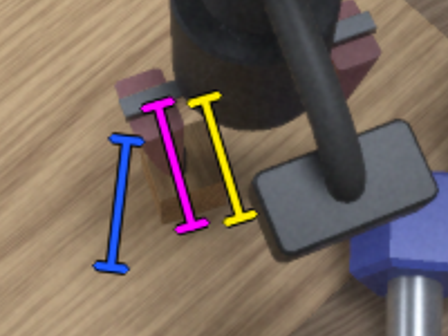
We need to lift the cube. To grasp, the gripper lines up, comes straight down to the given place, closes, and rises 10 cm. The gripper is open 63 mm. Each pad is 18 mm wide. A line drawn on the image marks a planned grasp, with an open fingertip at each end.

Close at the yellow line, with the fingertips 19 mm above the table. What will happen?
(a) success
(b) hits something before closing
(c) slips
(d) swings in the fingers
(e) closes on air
a
